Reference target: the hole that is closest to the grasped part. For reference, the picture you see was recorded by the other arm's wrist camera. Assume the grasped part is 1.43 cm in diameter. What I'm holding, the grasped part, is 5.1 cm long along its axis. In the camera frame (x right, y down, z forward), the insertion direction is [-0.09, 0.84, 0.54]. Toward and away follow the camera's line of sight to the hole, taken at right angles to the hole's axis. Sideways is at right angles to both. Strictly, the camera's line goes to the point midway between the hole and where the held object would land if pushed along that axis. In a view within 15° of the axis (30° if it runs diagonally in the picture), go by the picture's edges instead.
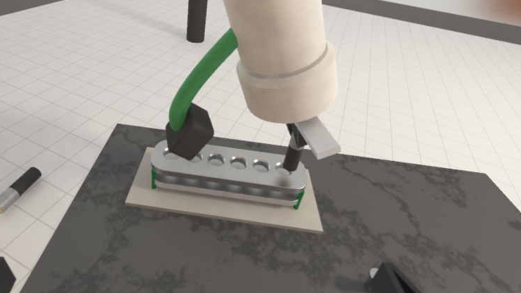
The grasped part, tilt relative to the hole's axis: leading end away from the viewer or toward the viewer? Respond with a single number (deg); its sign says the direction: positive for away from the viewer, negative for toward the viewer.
+3
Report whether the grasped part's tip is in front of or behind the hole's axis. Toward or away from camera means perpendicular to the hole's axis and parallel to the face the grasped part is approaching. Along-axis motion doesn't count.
In front
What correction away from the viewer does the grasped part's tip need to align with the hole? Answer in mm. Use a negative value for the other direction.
+6
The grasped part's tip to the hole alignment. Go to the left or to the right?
Left
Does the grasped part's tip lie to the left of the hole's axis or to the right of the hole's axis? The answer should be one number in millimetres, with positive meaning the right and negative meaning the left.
+5
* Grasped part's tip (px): [289, 166]
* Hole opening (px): [283, 169]
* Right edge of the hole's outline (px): [291, 171]
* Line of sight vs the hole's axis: 48 deg
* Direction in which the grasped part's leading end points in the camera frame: [-0.06, 0.81, 0.58]
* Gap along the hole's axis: 12 mm
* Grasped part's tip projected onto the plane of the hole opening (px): [287, 174]
